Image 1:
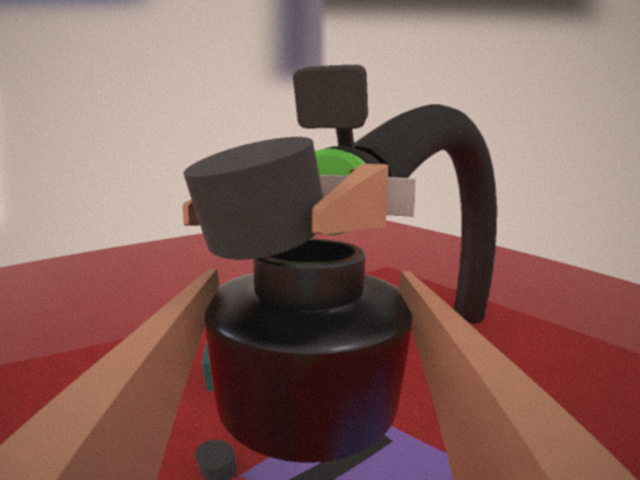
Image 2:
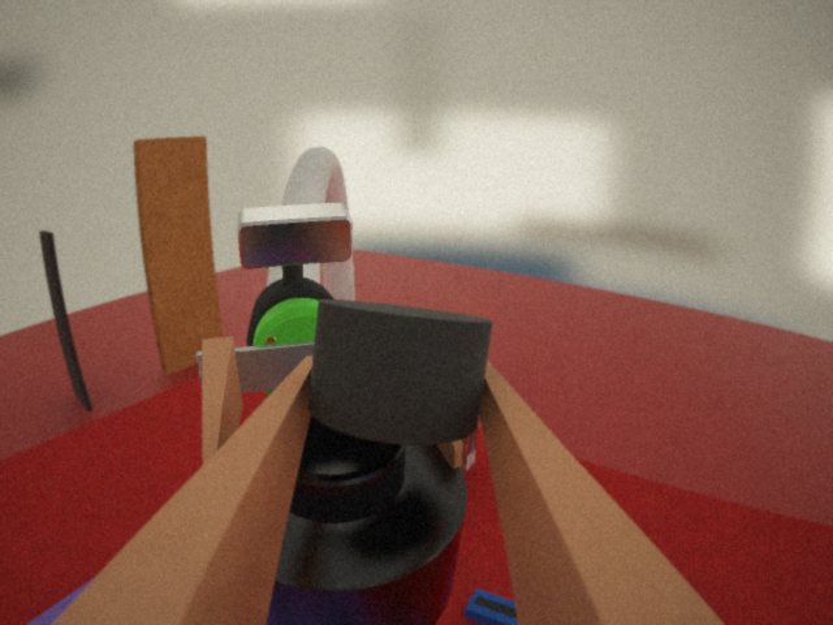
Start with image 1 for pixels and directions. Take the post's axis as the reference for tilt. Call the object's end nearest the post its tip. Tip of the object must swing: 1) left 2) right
1
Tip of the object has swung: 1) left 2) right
2
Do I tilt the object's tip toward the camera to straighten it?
Yes.
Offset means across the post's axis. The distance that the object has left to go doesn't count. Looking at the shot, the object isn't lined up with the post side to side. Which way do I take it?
Right
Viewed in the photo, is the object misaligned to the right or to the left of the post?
Left
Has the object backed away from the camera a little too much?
Yes
